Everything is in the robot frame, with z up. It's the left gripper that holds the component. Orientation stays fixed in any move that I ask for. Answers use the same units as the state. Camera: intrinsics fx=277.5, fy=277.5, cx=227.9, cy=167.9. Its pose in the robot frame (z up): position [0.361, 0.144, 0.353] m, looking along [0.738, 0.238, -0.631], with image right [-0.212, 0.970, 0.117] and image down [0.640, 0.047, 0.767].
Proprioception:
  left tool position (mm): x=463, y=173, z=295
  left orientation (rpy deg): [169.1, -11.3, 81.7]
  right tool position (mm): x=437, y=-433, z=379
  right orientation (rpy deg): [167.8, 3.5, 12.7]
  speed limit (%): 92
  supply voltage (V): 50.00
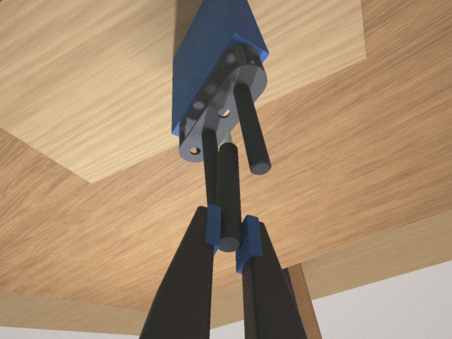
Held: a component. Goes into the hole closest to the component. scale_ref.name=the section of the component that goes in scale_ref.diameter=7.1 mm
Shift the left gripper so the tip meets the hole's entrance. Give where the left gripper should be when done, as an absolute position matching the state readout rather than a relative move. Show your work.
Now at x=463, y=173, z=295
Move by x=3, y=0, z=-20
x: 463 + 3 = 466
y: 173 + 0 = 173
z: 295 - 20 = 275
Answer: x=466, y=173, z=275
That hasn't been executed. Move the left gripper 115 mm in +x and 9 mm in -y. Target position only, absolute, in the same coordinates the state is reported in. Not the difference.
x=578, y=164, z=295
